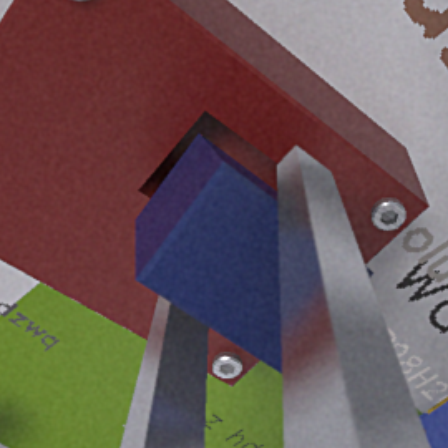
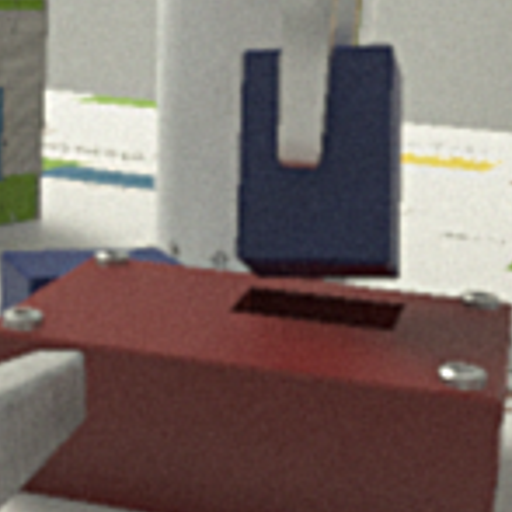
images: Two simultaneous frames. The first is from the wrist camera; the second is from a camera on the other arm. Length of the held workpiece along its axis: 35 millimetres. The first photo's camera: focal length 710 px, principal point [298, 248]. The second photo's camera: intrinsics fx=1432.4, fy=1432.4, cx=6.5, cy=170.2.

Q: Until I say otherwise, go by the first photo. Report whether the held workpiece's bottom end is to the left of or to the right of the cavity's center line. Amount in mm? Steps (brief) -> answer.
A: Leading end at [225, 217], cavity at [231, 193]
Gap along the axis ≈ 6.2 mm
Pushed straight in, it lands at [226, 198]
Its miss has a component of 4.5 px to the left
Scale that way ≈ 5.74 px/mm
Offset = 4.5 / 5.74 = 0.8 mm
Final answer: left, 0.8 mm
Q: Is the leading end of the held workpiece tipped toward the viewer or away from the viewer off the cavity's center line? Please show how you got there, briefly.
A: Leading end at [225, 217]
30 mm back along its center line: [253, 266]
If it were straight, that would be at [219, 337]
The difference has a component of 61.9 px toward the viewer
At about 5.95 px/mm, that's 61.9 / 5.95 = 10.4 mm
Its rear end leans asin(10.4 / 30) = 20° that way, so its leading end points away from the viewer
Final answer: away
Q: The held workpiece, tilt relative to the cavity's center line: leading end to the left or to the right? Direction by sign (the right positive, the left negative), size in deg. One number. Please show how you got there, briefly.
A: Leading end at [225, 217]
30 mm back along its center line: [253, 266]
If it were straight, that would be at [219, 337]
The difference has a component of 29.8 px to the right
At about 7.66 px/mm, that's 29.8 / 7.66 = 3.9 mm
Its rear end leans asin(3.9 / 30) = 7° that way, so its leading end points to the left
Final answer: -7
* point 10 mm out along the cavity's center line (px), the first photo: [230, 224]
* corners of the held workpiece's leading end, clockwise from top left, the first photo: [199, 138], [305, 217], [249, 290], [141, 217]
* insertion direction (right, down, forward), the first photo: [-0.06, -0.57, 0.82]
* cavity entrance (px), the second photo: [318, 307]
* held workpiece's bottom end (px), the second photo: [319, 272]
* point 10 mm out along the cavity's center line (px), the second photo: [322, 247]
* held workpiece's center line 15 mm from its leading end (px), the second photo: [321, 180]
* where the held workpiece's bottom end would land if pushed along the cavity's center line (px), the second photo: [316, 309]
